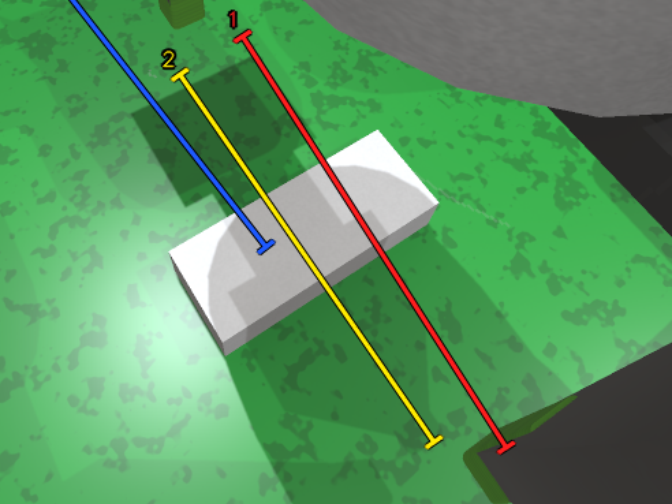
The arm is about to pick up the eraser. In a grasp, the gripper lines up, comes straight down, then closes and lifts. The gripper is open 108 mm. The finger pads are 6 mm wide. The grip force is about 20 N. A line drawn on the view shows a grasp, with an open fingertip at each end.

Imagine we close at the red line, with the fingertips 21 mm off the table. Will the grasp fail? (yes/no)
yes
